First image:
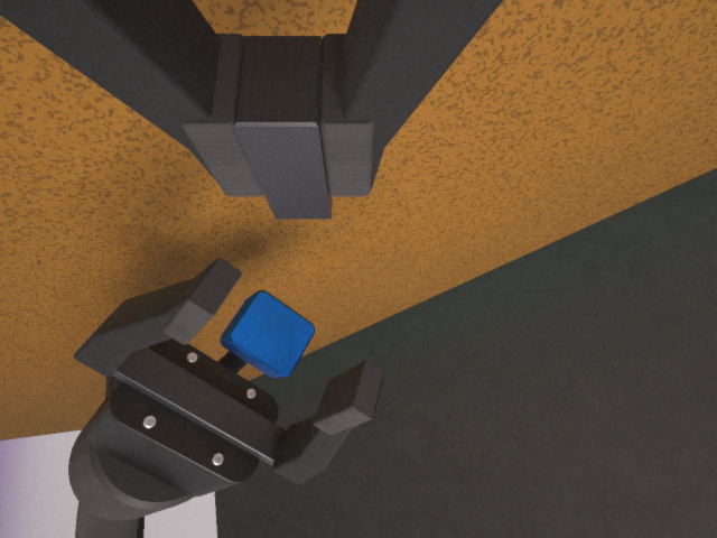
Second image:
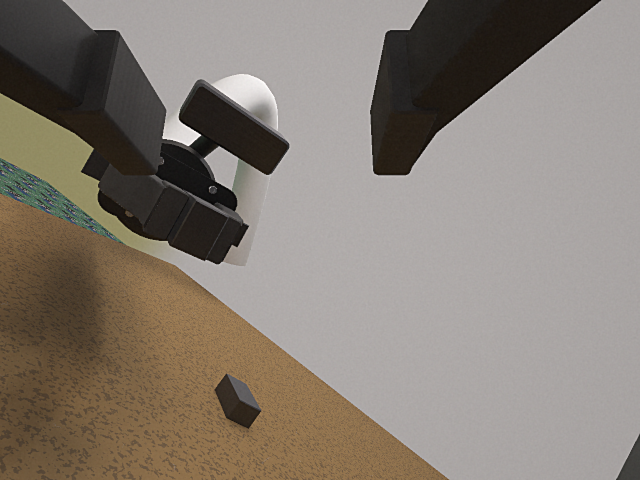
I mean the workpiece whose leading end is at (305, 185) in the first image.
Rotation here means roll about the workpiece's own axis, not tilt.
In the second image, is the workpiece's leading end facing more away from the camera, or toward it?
toward
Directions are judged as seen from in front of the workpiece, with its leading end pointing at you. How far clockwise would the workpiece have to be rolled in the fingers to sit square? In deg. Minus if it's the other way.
0
